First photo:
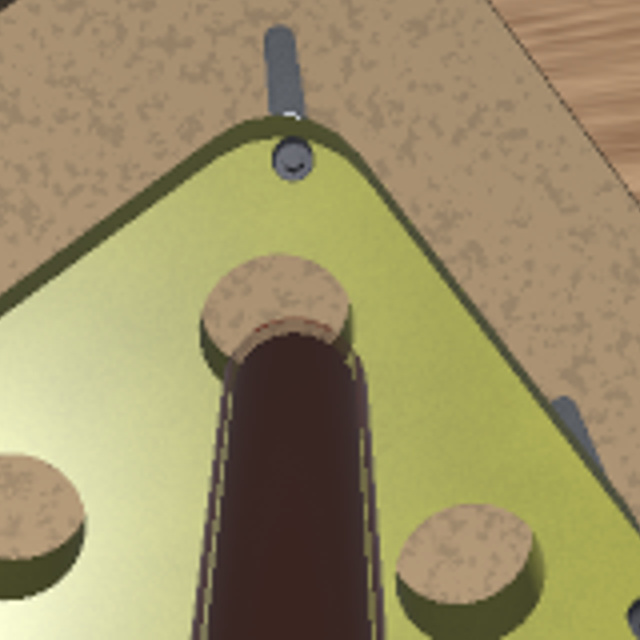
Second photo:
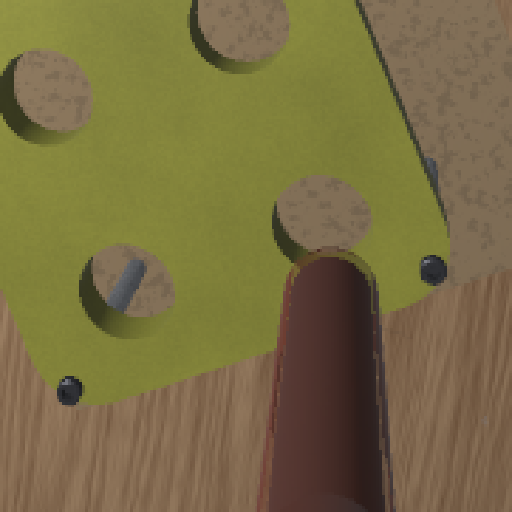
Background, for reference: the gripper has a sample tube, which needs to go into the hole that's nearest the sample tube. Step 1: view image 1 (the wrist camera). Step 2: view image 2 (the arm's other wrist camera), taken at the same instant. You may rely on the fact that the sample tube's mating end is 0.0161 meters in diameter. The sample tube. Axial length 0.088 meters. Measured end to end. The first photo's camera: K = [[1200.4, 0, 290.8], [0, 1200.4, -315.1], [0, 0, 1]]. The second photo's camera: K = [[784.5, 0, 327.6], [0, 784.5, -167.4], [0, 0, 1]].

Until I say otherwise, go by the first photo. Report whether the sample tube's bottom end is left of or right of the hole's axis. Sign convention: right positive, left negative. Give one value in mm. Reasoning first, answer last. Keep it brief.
Tip at [295, 384], hole at [277, 329]
Gap along the axis ≈ 16.0 mm
Pushed straight in, it lands at [288, 300]
Its miss has a component of 12.9 px right
Scale that way ≈ 8.01 px/mm
Offset = 12.9 / 8.01 = 1.6 mm
Answer: 1.6
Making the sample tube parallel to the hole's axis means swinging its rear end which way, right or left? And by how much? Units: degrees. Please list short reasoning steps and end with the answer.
Tip at [295, 384]
30 mm back along its center line: [290, 590]
If it were straight, that would be at [314, 610]
The difference has a component of 22.7 px left
At about 11.55 px/mm, that's 22.7 / 11.55 = 2.0 mm
Its rear end leans asin(2.0 / 30) = 4° that way, so its tip points right
Answer: 4° right
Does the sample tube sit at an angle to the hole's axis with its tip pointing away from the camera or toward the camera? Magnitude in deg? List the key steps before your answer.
Tip at [295, 384]
30 mm back along its center line: [290, 590]
If it were straight, that would be at [314, 610]
The difference has a component of 21.7 px toward the camera
At about 10.81 px/mm, that's 21.7 / 10.81 = 2.0 mm
Its rear end leans asin(2.0 / 30) = 4° that way, so its tip points away from the camera
Answer: 4° away
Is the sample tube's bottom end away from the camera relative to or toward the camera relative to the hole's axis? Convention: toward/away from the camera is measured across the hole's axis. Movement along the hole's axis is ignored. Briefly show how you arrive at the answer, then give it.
The first photo: tip at [295, 384], hole at [277, 329]
The second photo: tip at [331, 290], hole at [322, 225]
Let g be the gap along the axis, d the offset away from the first photo's camera, and s the offset to the right in the first photo
s ≈ 1.6 mm
In the first photo it looks 5.6 mm out along the axis: 0.54 g + 0.84 d - 0.01 s = 5.6
In the second photo it looks 3.6 mm across the axis (right is positive): -1.0 d = 3.6
Solving: g = 16.0 mm, d = -3.6 mm
Answer: Toward
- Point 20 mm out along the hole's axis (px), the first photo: [284, 441]
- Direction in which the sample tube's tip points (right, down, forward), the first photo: [0.02, -0.01, 1.00]
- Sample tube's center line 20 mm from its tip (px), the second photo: [329, 372]
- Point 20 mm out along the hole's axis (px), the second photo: [309, 292]
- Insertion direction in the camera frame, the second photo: [0.10, -0.07, 0.99]
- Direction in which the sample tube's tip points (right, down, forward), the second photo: [0.02, -0.01, 1.00]
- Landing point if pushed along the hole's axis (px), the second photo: [338, 237]
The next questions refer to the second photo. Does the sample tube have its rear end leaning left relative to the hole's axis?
No
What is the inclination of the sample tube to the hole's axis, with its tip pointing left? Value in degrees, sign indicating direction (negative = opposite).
4
